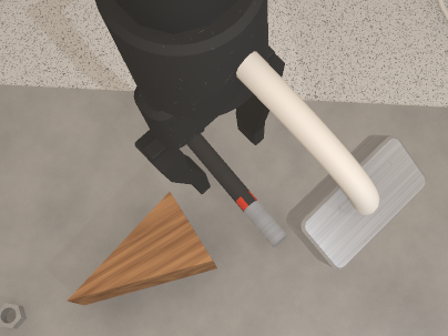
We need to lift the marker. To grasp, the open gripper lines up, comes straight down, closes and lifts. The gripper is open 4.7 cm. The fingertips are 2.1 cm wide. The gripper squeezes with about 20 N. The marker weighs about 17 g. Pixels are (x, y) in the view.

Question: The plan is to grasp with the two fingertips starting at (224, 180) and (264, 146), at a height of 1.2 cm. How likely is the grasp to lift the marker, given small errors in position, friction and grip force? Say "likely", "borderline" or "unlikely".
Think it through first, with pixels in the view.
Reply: Way in: a finger hits the marker at (230, 186).
Answer: unlikely
